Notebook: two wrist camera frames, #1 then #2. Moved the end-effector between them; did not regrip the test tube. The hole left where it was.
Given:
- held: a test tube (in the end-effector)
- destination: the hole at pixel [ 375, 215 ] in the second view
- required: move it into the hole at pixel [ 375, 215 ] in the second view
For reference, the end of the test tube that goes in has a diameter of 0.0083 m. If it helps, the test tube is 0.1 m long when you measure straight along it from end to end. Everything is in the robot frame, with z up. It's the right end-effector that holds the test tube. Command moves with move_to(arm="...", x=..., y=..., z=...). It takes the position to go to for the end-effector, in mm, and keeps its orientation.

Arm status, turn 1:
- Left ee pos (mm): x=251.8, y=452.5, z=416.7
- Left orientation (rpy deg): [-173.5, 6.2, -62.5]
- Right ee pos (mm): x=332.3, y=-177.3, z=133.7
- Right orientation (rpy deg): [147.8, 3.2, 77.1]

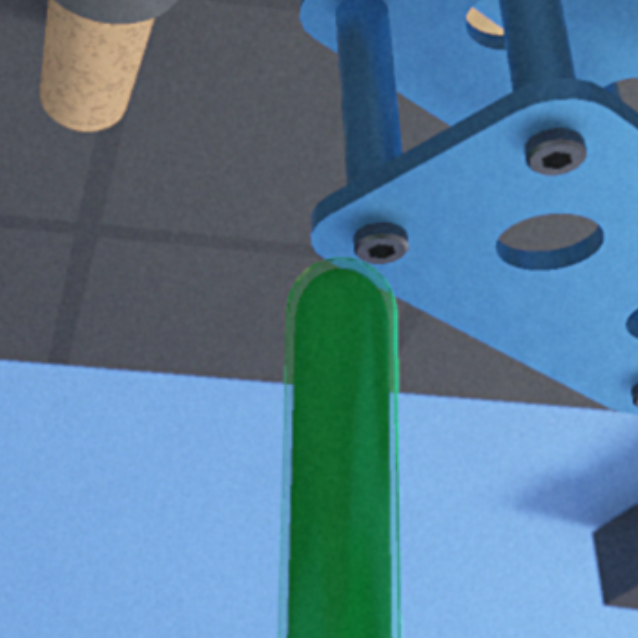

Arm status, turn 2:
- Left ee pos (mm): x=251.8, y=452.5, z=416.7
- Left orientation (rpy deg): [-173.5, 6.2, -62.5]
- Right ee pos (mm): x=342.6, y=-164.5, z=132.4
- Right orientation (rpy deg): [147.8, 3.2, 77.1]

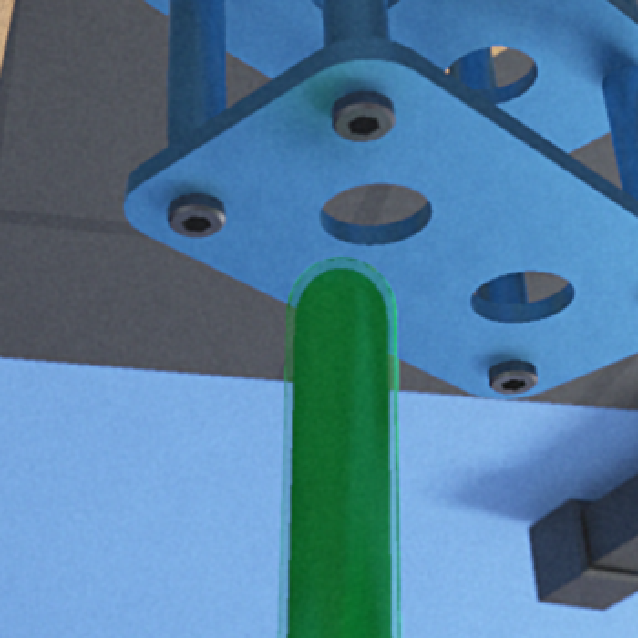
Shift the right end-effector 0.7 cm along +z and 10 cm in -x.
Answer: move_to(arm="right", x=242.6, y=-164.5, z=139.4)
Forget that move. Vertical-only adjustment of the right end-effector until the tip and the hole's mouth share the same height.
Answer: move_to(arm="right", x=342.6, y=-164.5, z=126.6)
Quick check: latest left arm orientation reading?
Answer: [-173.5, 6.2, -62.5]
